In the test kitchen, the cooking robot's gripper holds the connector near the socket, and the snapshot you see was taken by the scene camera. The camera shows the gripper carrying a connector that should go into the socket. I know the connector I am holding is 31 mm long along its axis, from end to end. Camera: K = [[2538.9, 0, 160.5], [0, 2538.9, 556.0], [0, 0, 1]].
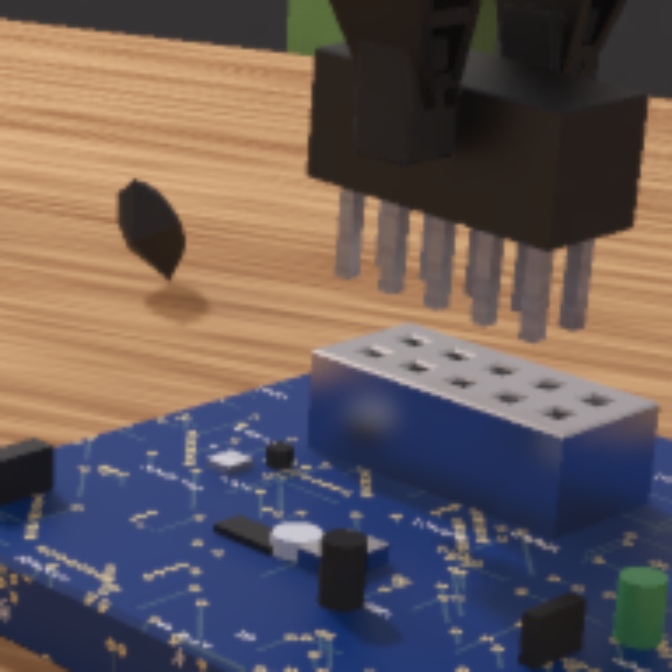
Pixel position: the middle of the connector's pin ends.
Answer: (456, 301)
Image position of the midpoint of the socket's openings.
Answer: (481, 375)
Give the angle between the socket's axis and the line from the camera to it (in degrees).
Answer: 71.4
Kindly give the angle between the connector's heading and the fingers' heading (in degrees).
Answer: 1.4
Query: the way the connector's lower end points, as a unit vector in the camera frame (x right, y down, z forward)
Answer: [-0.04, 0.91, 0.41]
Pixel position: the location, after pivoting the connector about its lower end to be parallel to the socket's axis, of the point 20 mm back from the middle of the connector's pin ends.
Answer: (467, 151)
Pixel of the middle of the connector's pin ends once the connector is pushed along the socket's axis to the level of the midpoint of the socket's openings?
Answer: (450, 384)
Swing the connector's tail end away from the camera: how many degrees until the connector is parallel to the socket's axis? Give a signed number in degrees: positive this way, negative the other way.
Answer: 0.8
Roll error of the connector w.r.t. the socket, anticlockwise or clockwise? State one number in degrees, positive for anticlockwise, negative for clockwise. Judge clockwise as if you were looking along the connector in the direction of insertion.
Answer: 0.0
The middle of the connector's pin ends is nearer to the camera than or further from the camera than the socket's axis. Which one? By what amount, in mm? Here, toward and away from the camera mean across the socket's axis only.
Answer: 4.9 mm nearer
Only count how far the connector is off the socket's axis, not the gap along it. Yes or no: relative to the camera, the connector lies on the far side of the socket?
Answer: No
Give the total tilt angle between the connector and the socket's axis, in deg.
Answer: 1.4
